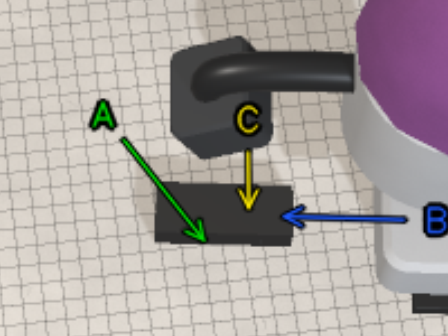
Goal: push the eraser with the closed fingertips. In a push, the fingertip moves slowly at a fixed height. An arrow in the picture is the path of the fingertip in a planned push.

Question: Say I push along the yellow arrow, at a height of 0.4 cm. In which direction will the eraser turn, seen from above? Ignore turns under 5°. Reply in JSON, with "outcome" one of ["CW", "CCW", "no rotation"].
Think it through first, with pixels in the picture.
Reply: The push goes from [248, 151] to [248, 207].
In the picture, it goes mostly down.
The center of mass is at [223, 214].
The push's line passes right of the center of mass.
Pushing down, right of the center of mass, turns it clockwise.
Answer: {"outcome": "CW"}
